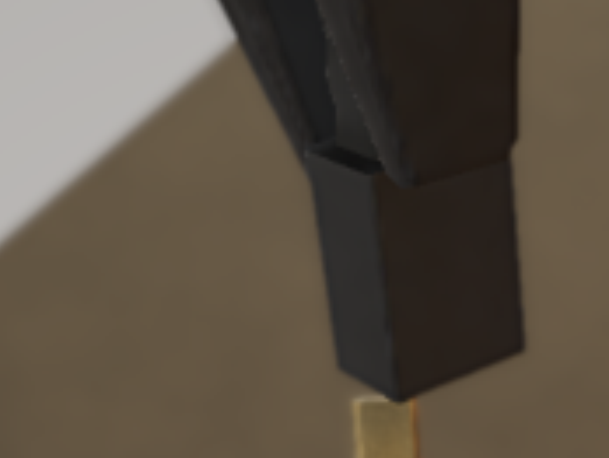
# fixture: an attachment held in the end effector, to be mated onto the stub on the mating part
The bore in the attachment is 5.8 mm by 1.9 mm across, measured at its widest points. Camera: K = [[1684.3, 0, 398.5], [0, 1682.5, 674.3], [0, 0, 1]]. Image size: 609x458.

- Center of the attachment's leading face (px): [431, 361]
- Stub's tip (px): [383, 397]
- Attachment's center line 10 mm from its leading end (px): [419, 251]
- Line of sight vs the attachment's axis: 65°
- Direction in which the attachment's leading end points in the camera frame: [0.11, 0.81, 0.58]
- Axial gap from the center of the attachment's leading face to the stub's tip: 2.2 mm
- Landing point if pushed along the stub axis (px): [433, 387]
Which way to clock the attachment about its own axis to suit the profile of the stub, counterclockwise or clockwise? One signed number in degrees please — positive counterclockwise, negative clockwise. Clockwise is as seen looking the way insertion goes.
-32
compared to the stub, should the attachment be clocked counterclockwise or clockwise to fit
clockwise
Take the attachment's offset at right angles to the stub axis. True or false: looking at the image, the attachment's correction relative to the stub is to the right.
False
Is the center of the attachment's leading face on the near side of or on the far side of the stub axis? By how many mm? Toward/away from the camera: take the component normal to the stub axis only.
Far side, 3.0 mm
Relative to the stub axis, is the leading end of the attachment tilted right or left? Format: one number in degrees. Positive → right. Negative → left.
3
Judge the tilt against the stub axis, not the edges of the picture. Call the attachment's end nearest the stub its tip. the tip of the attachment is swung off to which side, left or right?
right
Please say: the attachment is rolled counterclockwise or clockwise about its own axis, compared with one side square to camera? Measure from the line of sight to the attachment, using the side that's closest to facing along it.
Counterclockwise
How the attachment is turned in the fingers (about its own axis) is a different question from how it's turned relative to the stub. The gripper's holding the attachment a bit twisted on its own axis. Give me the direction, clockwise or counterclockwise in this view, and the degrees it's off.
Counterclockwise, 13°
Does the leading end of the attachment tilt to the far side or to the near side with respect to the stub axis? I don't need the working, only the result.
Far side
